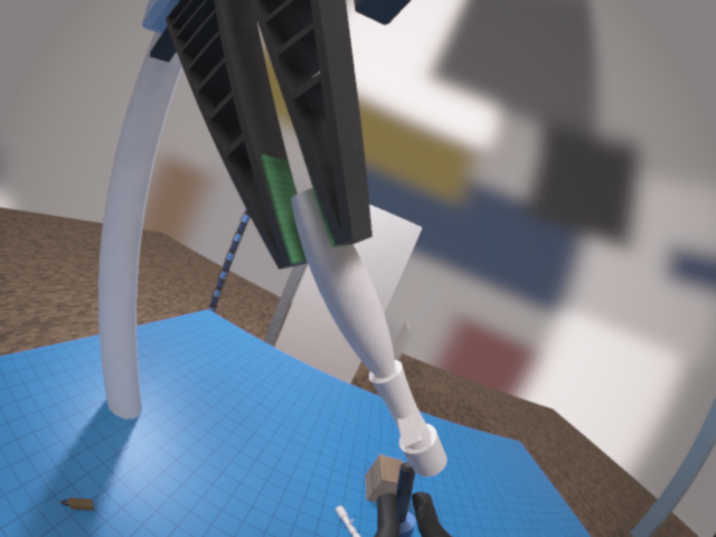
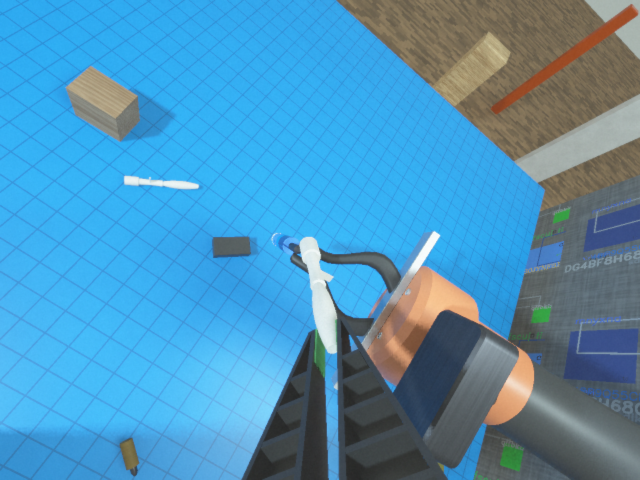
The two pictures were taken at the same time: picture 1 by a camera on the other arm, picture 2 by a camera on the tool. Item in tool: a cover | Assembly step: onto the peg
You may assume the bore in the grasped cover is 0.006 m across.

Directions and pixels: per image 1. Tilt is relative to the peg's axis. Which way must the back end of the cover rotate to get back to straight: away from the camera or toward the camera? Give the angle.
Away from the camera, 19.8°
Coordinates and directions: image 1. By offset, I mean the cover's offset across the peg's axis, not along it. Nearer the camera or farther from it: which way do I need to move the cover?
Farther from it.
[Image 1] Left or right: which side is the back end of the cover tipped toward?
Left
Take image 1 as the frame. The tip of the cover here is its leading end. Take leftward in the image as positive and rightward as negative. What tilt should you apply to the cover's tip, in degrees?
19.4°
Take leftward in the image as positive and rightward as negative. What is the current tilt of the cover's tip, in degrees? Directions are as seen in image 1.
-19.4°
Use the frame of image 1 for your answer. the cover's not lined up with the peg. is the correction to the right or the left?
to the left
